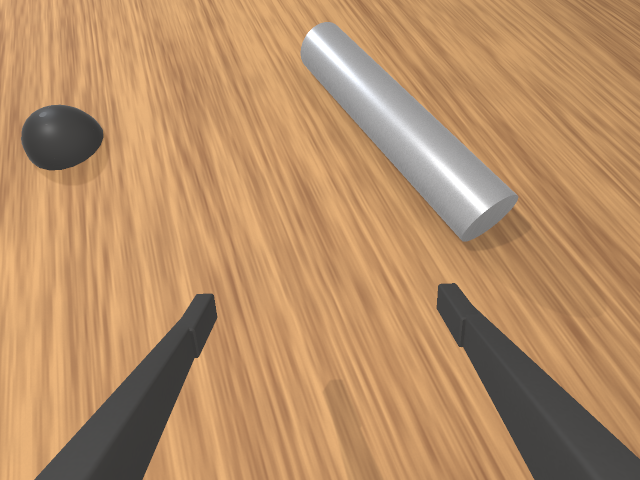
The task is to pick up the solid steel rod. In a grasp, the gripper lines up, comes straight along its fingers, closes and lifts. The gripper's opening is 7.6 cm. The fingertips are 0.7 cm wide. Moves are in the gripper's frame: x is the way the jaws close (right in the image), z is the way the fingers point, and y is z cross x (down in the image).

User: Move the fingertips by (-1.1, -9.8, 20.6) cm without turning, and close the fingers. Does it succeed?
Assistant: No

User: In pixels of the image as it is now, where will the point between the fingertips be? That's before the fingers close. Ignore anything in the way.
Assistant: (301, 57)
